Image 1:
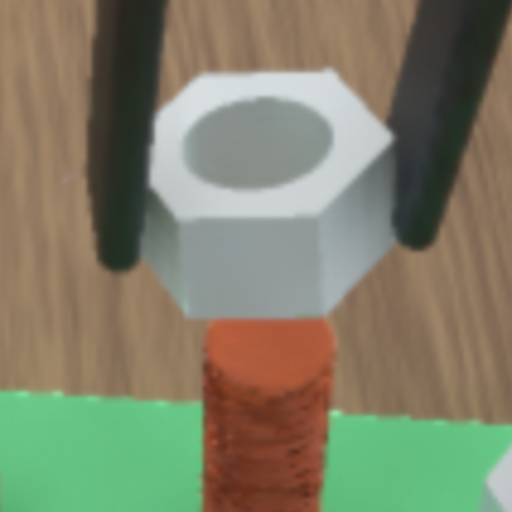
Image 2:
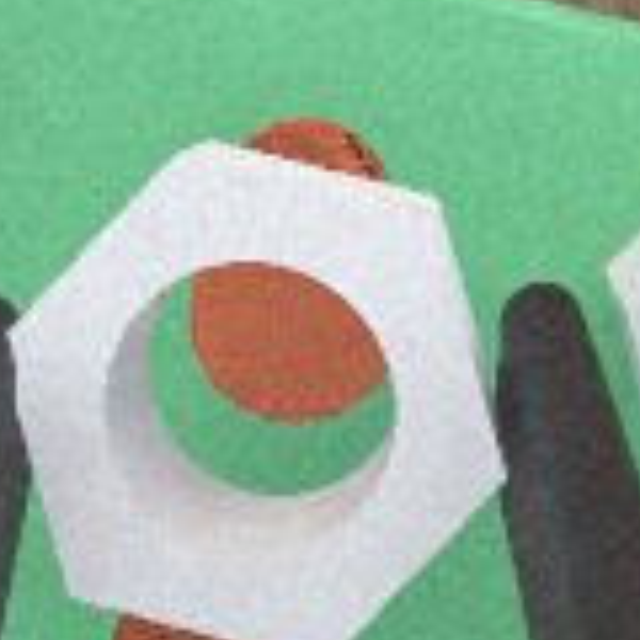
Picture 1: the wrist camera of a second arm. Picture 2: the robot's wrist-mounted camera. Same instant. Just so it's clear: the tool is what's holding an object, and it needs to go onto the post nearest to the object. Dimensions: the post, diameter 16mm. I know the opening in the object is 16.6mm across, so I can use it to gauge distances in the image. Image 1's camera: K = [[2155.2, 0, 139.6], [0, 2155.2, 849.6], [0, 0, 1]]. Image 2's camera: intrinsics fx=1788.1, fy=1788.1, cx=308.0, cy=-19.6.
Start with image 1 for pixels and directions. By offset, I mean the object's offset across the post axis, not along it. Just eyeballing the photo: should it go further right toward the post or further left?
It should go further right.

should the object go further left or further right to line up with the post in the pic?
further right

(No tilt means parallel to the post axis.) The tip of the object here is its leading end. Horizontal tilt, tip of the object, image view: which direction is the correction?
Left

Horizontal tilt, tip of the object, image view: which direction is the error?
Right

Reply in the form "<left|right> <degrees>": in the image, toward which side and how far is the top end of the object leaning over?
left 6

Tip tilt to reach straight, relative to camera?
8° away from the camera.

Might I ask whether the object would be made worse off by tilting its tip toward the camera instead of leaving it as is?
Yes

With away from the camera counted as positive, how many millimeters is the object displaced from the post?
1.5 mm

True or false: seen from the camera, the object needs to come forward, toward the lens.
True
